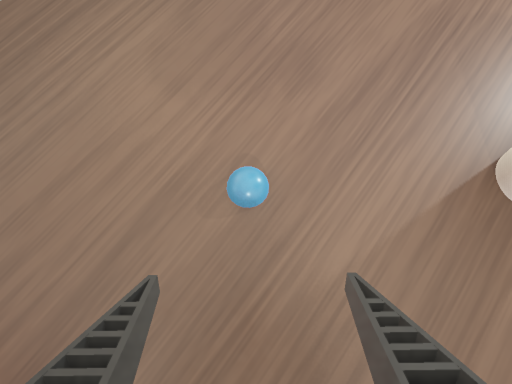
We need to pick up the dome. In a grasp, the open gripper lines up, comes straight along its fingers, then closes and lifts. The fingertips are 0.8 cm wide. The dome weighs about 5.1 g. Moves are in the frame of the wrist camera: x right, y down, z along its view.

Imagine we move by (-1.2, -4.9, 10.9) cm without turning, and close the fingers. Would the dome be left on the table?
Yes.

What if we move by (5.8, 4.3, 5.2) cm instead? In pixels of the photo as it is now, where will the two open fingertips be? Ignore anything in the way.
(296, 338) and (428, 336)

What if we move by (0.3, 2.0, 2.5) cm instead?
(182, 312) and (338, 310)

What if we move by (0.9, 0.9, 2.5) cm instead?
(193, 288) and (349, 286)

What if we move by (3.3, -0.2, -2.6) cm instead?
(242, 298) and (475, 295)
